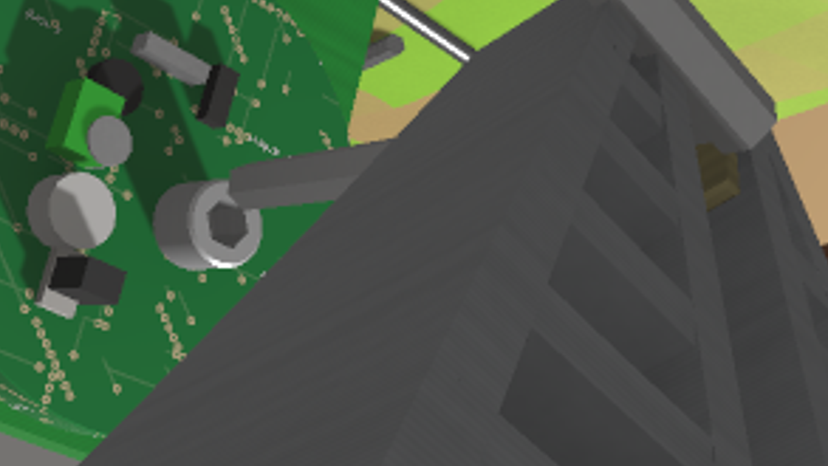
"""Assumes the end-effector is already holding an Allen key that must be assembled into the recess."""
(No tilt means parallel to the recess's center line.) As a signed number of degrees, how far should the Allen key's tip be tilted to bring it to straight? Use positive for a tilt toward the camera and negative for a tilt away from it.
+7°

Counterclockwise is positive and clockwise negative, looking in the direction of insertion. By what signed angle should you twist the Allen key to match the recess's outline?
+22°

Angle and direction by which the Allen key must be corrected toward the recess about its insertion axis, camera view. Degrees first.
22° counterclockwise

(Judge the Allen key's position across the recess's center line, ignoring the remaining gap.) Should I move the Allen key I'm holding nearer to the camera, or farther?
I should move it farther.

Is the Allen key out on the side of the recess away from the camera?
No

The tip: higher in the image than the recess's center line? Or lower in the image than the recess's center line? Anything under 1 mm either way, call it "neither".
Higher
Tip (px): (246, 186)
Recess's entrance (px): (227, 223)
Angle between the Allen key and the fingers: 60 deg

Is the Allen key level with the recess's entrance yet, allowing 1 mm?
No
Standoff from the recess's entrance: 5.7 mm
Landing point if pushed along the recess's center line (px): (213, 190)
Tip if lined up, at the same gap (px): (261, 220)
